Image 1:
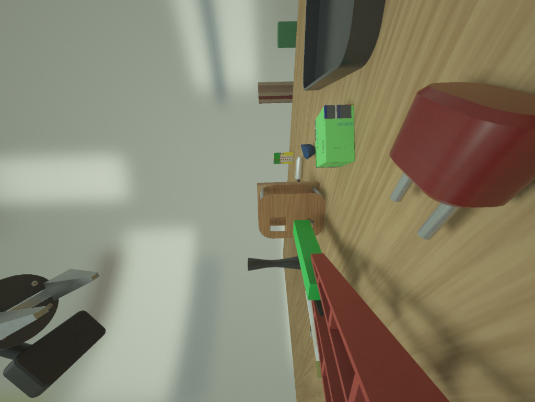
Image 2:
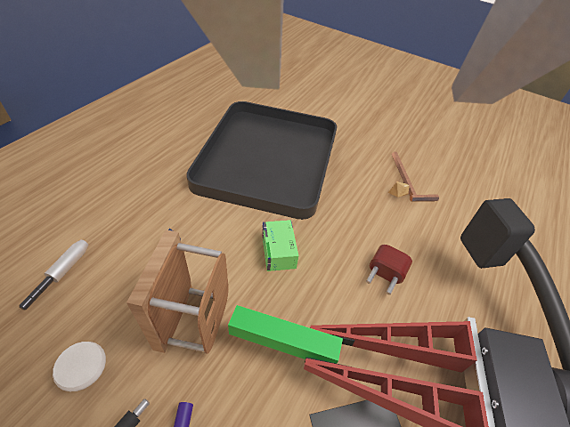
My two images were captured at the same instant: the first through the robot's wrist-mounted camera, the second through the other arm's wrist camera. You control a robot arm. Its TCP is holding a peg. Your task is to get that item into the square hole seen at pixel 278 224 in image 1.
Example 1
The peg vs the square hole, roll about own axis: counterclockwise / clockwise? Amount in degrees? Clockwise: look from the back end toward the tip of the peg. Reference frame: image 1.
Clockwise, 0.8 deg
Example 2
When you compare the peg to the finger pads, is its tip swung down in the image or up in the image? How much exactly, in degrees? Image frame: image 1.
Up, 6.0 deg
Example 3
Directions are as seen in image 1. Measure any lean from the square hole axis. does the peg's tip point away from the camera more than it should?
no
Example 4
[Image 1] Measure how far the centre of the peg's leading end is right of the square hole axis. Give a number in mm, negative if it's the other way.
24
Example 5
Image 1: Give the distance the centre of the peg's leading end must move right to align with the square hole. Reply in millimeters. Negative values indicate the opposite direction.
-24
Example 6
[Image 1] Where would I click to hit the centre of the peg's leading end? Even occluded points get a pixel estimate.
[300, 226]
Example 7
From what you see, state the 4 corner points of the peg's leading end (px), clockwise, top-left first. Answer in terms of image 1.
[293, 220], [309, 219], [307, 232], [293, 232]
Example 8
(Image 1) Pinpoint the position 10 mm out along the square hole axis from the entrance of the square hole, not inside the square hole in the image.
[278, 229]
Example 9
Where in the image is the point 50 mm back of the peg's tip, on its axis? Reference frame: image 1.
[311, 260]
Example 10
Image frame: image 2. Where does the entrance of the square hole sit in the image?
[210, 306]
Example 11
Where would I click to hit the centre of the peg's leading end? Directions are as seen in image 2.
[232, 319]
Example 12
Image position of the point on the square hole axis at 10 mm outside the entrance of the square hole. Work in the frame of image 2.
[224, 309]
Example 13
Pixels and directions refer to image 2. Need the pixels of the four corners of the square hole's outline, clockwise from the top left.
[213, 288], [215, 301], [207, 325], [204, 313]
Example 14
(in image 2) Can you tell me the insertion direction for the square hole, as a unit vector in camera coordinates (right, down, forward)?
[-0.98, -0.19, 0.07]
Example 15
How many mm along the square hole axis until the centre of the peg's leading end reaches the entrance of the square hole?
14 mm
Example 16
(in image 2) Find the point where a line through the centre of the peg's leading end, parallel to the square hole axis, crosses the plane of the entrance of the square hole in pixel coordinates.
[214, 315]
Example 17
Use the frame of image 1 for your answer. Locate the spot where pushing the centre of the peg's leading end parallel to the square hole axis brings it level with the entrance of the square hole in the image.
[298, 220]
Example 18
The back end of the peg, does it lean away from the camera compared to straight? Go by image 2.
No
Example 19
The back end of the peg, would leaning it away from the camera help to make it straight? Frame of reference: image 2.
Yes
